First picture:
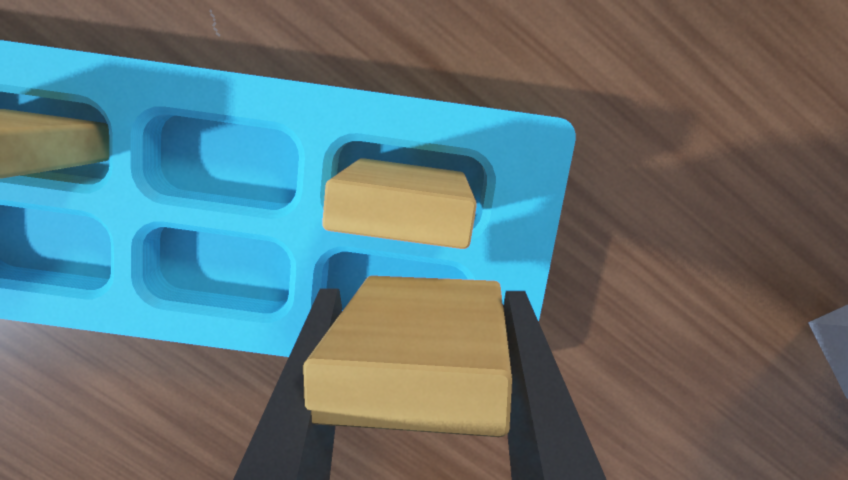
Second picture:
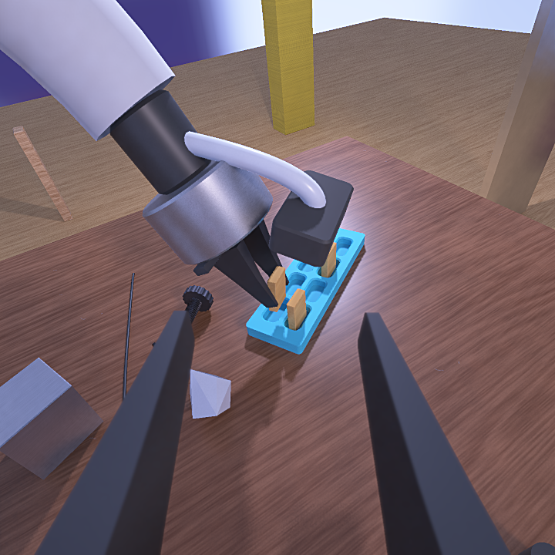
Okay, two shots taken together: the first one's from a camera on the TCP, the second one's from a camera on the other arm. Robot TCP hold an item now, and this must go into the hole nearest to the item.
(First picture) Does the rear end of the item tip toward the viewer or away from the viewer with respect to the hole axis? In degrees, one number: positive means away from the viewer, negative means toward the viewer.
-1
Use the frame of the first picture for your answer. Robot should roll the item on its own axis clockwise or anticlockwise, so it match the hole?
clockwise
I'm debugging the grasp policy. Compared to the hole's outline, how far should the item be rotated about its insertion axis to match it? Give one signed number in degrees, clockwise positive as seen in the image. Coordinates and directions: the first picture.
7°
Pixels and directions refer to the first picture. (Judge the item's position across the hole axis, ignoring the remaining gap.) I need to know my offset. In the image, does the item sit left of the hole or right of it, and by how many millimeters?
Right of it, 7.0 mm
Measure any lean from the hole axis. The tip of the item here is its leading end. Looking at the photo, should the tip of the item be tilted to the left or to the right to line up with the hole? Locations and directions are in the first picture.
To the left.
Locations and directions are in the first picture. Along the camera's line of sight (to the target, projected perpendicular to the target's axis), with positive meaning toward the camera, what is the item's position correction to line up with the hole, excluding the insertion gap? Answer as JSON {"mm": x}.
{"mm": -7.0}
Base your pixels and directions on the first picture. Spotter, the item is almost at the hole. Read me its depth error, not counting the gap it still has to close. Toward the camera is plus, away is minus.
+7.0 mm
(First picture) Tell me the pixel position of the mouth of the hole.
x=393, y=297
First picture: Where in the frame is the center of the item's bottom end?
x=432, y=299
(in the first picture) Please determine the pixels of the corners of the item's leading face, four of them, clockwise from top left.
x=368, y=277, x=498, y=282, x=496, y=322, x=369, y=316
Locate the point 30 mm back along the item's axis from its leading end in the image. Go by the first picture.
x=408, y=388
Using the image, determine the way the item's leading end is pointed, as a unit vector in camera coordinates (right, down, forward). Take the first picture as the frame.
[0.11, -0.22, 0.97]
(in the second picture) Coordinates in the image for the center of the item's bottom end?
x=277, y=303
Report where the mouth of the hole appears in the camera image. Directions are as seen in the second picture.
x=276, y=308
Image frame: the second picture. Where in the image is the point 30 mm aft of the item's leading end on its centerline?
x=276, y=276
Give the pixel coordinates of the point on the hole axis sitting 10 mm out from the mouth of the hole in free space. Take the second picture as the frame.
x=275, y=301
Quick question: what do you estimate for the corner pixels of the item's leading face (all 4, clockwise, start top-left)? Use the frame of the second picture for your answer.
x=278, y=294, x=285, y=296, x=276, y=312, x=269, y=310
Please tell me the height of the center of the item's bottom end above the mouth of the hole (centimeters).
1.72 cm
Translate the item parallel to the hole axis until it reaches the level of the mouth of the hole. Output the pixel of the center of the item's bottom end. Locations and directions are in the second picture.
x=279, y=316
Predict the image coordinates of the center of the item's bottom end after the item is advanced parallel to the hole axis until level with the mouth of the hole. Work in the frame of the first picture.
x=433, y=268
